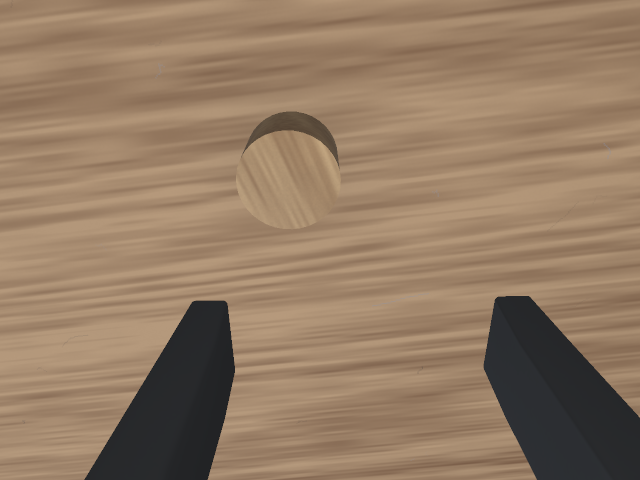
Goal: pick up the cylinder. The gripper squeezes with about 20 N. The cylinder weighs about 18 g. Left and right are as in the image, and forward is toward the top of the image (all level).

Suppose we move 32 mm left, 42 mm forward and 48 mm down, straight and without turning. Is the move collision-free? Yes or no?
Yes

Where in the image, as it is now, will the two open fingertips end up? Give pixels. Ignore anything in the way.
(131, 114) and (345, 111)
